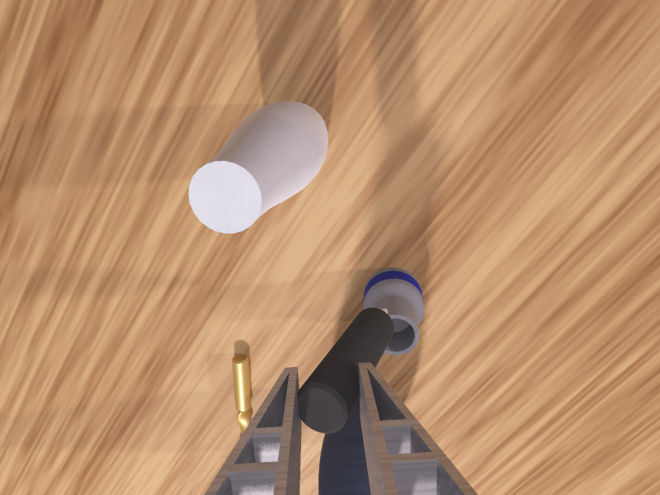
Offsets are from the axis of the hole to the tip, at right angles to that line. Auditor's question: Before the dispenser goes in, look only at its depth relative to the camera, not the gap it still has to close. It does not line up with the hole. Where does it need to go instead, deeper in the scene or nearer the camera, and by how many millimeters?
Deeper in the scene, 12.4 mm
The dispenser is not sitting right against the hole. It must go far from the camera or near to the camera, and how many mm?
Far from the camera, by 12.4 mm.
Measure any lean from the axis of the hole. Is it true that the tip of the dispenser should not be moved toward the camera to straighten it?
No
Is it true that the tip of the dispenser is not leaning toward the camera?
Yes
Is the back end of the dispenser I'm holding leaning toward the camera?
Yes.
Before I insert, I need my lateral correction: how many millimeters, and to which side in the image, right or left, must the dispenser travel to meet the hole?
3.7 mm, right
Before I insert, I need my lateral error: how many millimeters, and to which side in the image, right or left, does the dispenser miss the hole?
3.7 mm, left
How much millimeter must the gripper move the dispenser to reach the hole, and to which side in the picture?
3.7 mm to the right
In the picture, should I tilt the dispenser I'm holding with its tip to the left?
Yes
